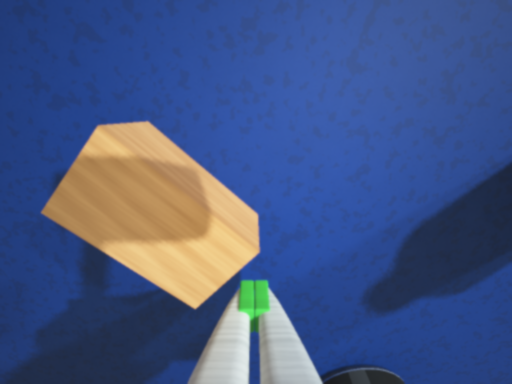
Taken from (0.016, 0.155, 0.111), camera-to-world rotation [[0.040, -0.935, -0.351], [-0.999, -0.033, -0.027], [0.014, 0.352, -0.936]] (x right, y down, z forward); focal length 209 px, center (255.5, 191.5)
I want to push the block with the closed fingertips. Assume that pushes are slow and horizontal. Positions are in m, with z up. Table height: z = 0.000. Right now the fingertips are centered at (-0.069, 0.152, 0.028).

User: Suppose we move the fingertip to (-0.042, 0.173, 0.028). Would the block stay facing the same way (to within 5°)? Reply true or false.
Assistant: false
